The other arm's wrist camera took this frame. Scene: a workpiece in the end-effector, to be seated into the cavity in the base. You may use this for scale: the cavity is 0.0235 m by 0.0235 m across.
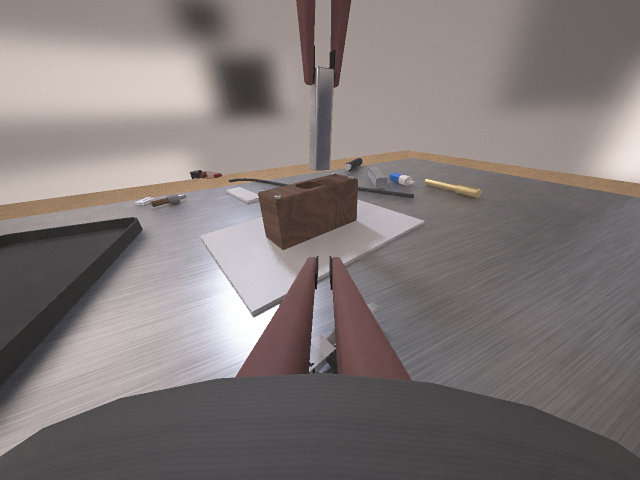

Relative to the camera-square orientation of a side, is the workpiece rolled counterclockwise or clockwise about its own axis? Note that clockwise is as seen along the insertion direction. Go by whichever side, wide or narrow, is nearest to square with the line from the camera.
Counterclockwise

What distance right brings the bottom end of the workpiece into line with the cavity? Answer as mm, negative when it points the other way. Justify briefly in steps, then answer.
Leading end at [319, 169], cavity at [308, 185]
Gap along the axis ≈ 11.0 mm
Pushed straight in, it lands at [320, 179]
Its miss has a component of 12.0 px right
Scale that way ≈ 0.93 px/mm
Offset = 12.0 / 0.93 = 12.9 mm
Final answer: -12.9

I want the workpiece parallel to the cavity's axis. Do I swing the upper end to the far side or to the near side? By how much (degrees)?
Near side, 3°

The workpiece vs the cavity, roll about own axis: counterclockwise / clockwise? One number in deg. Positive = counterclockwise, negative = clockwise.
-12

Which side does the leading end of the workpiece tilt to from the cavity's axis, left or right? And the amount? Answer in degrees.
Left, 4°

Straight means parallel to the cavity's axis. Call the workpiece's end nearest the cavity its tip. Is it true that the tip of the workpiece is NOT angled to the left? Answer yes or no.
no
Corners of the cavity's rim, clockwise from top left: [292, 185], [310, 180], [324, 184], [305, 189]
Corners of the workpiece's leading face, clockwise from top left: [308, 168], [323, 167], [330, 169], [315, 170]
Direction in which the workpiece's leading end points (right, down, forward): [-0.02, 0.90, 0.44]
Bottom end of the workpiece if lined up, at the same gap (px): [307, 174]
